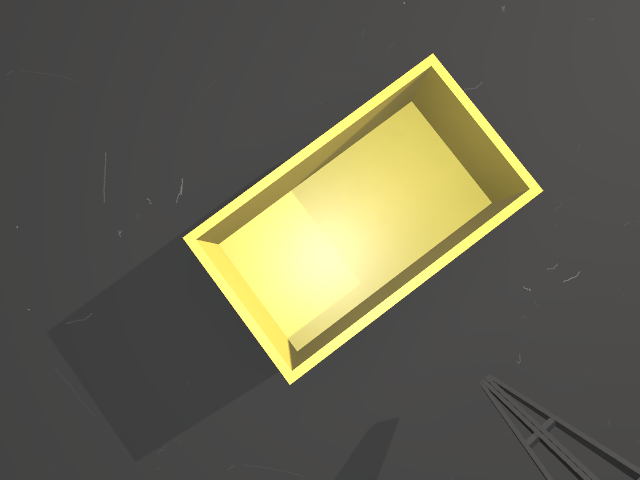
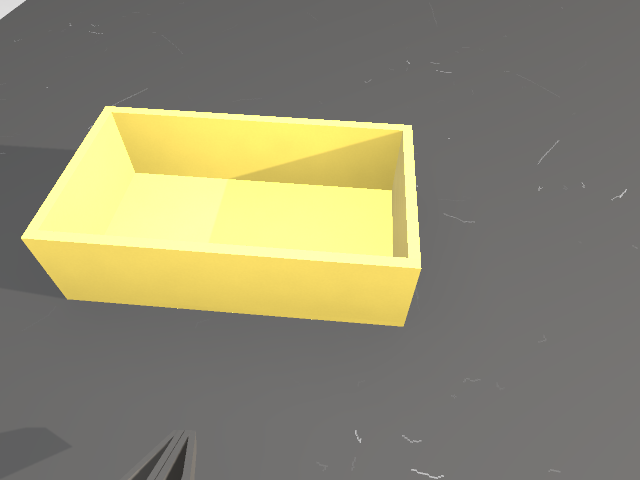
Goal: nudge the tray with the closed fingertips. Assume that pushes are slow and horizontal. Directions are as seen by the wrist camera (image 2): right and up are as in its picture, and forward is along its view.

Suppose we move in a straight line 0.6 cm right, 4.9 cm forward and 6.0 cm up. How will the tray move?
It slides along with almost no turn.
